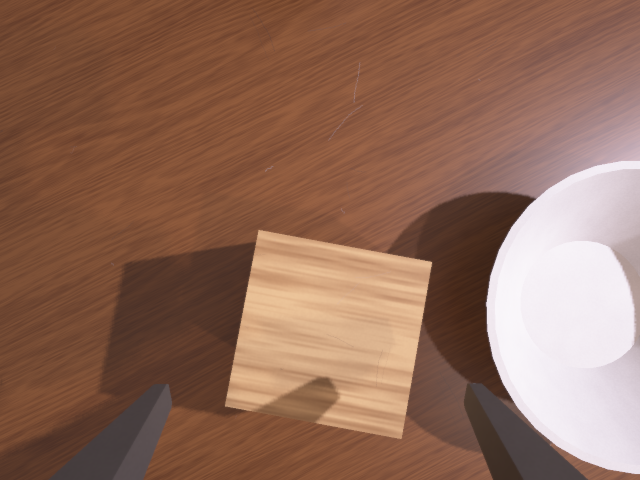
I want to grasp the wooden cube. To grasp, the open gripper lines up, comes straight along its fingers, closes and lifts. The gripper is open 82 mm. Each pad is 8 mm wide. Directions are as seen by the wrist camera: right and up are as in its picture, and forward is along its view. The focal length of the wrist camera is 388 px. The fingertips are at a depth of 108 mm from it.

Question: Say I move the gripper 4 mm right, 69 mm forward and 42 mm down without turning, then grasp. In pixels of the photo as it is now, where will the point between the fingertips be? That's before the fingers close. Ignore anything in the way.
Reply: [328, 424]

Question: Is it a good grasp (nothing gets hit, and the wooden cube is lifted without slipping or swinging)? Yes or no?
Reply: No

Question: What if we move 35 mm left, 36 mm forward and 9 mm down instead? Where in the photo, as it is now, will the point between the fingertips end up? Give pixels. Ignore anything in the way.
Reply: [224, 379]

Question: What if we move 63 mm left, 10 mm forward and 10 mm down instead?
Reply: [111, 412]

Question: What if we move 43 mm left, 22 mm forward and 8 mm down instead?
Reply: [191, 391]

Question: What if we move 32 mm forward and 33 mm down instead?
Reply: [318, 451]

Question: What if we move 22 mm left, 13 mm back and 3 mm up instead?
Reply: [228, 400]

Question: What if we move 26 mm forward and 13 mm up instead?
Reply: [318, 324]

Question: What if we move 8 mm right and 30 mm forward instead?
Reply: [341, 359]
